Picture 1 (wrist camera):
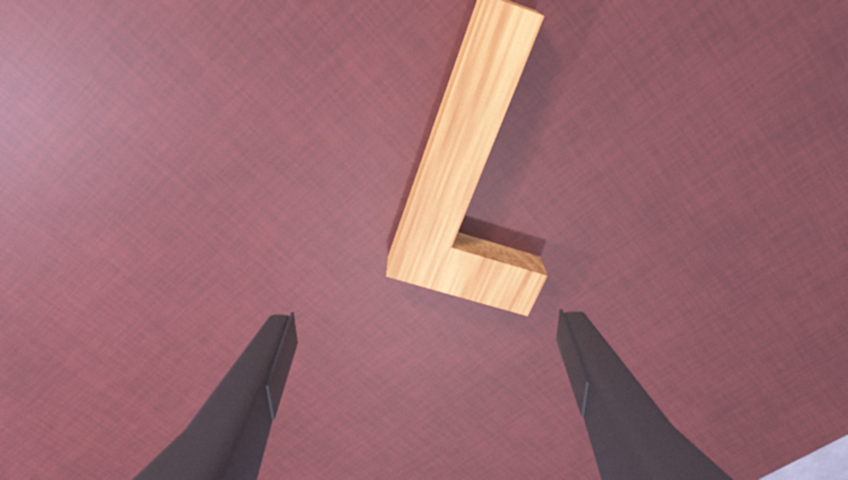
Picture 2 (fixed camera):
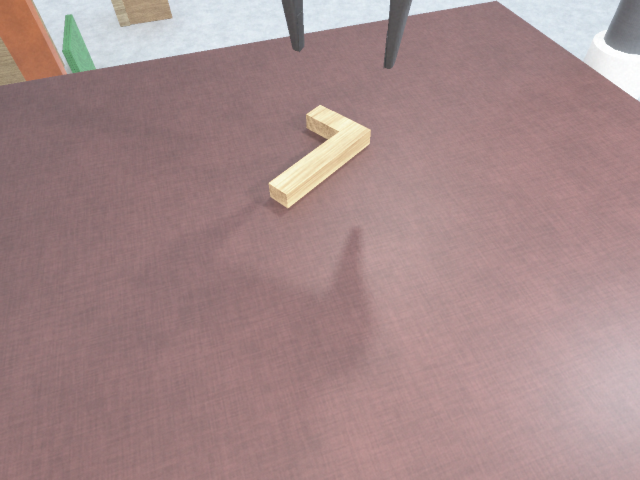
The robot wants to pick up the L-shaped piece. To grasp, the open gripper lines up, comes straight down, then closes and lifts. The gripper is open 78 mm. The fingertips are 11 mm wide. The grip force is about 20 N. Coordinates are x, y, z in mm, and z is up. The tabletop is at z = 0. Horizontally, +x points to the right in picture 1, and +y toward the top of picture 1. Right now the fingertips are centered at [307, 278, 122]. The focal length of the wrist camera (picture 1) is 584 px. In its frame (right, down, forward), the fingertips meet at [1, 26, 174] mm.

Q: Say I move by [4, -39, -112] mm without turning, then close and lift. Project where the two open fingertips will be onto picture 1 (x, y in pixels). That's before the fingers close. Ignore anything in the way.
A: [354, 256] and [510, 255]

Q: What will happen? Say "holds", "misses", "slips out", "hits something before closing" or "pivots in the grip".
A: hits something before closing
